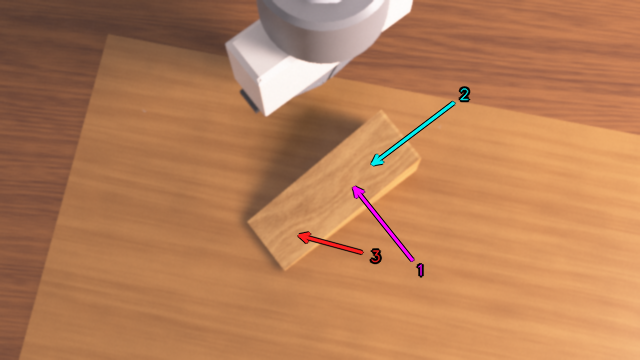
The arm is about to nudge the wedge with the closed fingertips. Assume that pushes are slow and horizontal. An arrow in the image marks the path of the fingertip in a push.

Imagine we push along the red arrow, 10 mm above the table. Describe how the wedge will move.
It slides, and turns clockwise by about 15° (seen from above).
